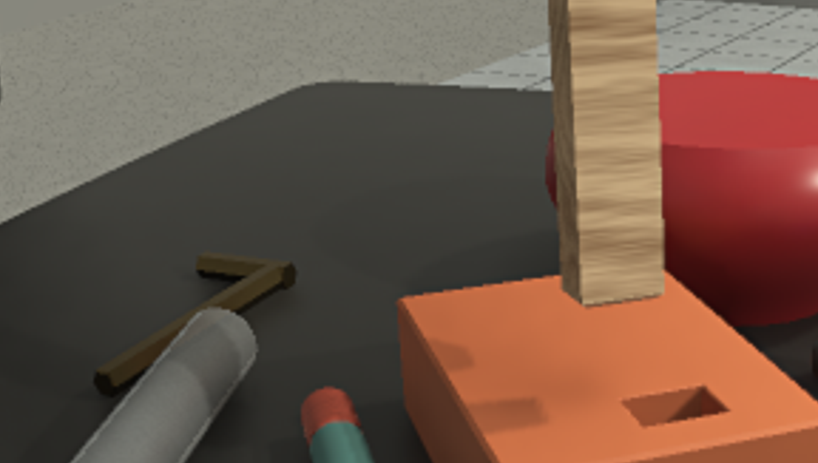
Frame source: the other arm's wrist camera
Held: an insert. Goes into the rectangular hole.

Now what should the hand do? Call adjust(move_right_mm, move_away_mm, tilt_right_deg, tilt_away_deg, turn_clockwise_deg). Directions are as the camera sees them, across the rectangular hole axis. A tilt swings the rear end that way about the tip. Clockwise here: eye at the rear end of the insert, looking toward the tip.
adjust(8.9, -0.5, 2, -5, 1)
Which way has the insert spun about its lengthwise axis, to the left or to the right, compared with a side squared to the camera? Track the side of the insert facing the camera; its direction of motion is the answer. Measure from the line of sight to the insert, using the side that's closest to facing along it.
Right
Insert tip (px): [612, 297]
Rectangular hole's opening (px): [673, 404]
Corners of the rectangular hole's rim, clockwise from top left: [619, 398], [702, 384], [729, 411], [643, 426]
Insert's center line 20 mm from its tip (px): [607, 159]
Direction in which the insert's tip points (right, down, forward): [0.05, 0.95, 0.32]
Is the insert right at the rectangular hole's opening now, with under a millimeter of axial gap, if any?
No
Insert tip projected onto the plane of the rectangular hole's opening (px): [613, 403]
